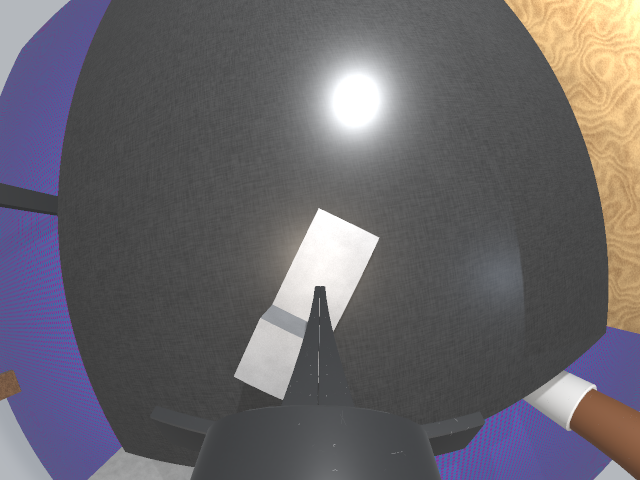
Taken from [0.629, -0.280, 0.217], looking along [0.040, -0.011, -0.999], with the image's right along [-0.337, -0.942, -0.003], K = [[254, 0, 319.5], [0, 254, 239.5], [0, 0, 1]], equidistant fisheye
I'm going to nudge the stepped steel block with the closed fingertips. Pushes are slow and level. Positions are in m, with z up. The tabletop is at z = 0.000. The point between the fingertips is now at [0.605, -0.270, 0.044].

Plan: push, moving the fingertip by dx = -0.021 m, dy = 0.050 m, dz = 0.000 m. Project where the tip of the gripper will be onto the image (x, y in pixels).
[264, 336]

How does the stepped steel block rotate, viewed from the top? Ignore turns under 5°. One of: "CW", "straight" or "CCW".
CCW
